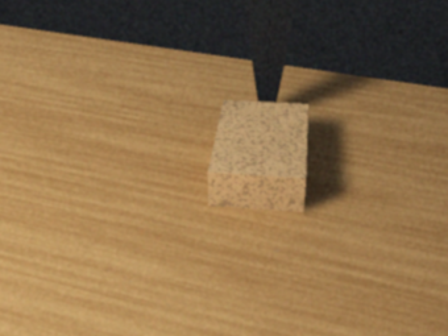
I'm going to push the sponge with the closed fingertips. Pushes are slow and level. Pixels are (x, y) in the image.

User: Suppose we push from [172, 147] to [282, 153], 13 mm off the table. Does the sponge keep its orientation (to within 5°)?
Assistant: Yes
